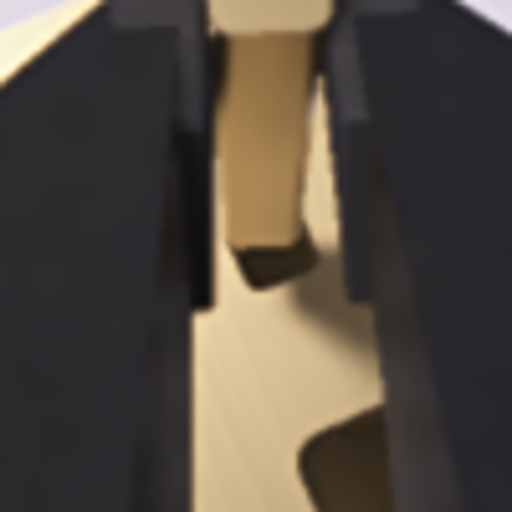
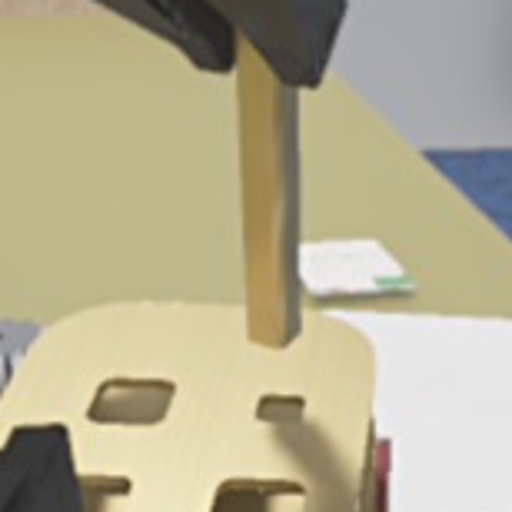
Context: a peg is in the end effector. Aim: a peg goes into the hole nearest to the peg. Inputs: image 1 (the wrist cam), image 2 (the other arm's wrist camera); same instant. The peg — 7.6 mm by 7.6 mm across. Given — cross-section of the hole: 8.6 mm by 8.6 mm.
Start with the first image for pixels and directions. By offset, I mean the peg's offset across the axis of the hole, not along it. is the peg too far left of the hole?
yes
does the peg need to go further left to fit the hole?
no
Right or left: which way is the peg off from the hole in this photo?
It's off to the left.
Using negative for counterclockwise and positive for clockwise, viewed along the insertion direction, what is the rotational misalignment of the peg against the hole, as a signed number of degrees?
+21°
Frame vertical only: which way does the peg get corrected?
Toward the bottom
